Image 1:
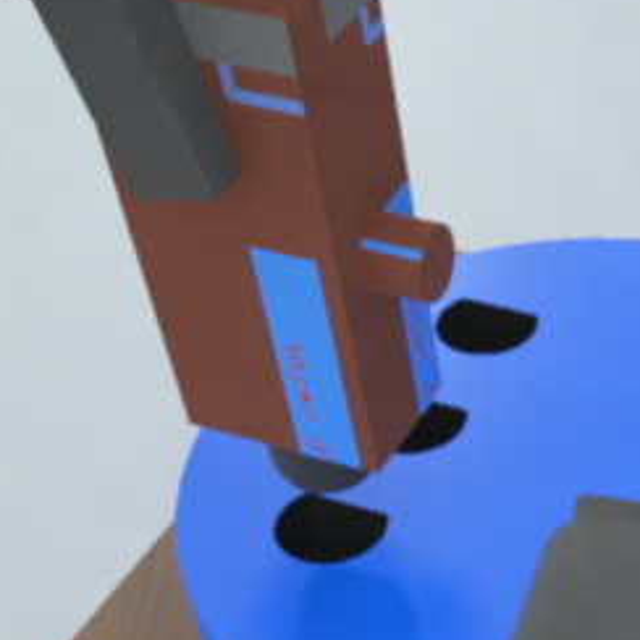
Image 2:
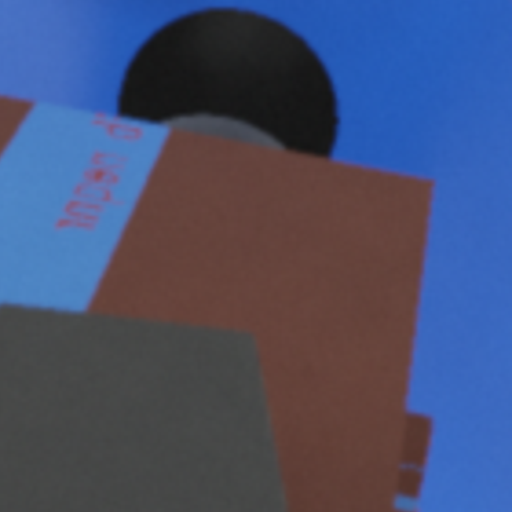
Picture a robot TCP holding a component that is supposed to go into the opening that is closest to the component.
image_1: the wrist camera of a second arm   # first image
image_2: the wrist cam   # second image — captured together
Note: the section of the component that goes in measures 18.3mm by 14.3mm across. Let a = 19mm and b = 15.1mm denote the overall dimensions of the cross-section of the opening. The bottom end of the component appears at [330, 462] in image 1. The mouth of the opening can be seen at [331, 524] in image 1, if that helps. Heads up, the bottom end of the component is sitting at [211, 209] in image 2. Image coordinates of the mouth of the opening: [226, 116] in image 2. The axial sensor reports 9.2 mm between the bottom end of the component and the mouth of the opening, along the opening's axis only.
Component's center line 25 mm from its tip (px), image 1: [299, 332]
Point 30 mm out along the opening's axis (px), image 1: [296, 372]
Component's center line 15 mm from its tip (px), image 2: [183, 284]
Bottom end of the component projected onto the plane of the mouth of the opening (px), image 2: [227, 166]
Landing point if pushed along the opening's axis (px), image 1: [339, 506]
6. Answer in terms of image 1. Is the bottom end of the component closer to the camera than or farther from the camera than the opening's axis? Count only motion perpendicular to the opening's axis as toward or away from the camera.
Farther
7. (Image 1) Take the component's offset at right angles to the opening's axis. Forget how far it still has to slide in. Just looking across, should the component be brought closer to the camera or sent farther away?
closer
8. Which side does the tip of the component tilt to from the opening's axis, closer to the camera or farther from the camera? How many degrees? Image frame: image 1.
1° farther
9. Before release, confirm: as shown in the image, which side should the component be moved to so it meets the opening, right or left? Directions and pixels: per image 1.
Left
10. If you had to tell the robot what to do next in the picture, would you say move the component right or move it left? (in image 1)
I'd say move it left.
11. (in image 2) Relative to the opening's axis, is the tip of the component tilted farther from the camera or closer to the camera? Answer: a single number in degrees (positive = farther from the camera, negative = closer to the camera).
1
